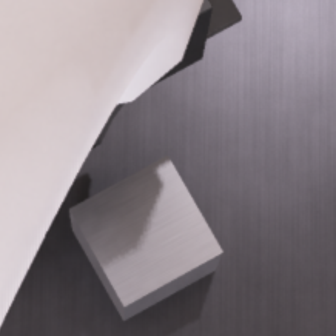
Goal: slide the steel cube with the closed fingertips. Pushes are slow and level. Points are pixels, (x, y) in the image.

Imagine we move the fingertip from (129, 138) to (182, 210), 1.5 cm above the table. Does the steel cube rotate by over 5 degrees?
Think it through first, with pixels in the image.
In the image, it goes mostly down.
The center of mass is at (144, 240).
The push's line passes right of the center of mass.
Pushing down, right of the center of mass, turns it clockwise.
Answer: Yes
